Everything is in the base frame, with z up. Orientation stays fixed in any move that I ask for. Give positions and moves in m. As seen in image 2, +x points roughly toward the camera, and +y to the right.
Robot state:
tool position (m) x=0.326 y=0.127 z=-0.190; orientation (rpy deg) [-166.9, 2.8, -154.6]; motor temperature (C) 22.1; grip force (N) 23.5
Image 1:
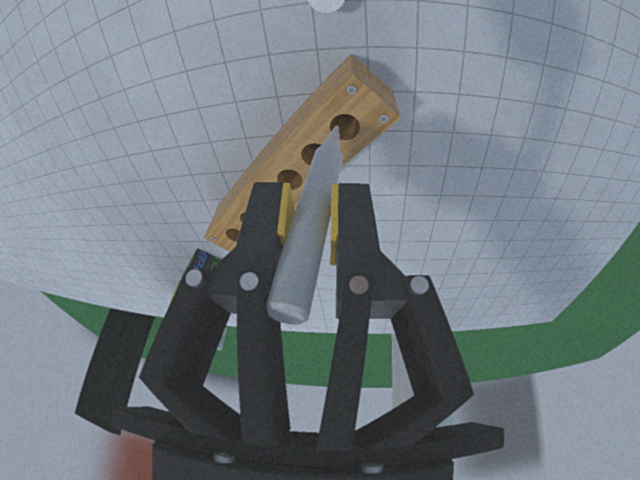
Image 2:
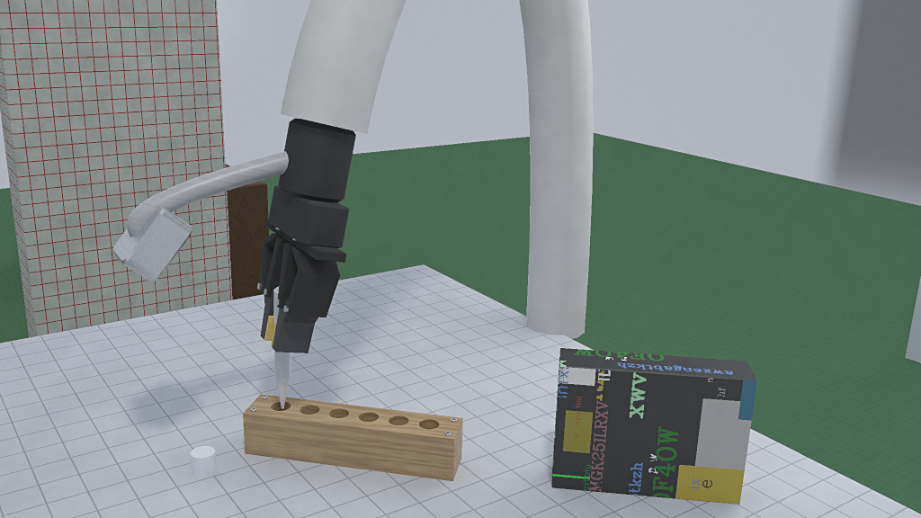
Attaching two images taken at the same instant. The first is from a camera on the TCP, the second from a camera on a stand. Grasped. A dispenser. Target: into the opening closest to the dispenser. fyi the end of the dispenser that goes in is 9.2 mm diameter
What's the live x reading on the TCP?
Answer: 0.326

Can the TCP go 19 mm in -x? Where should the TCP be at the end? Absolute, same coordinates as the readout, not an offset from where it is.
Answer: x=0.307 y=0.127 z=-0.190

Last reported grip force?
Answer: 23.5 N
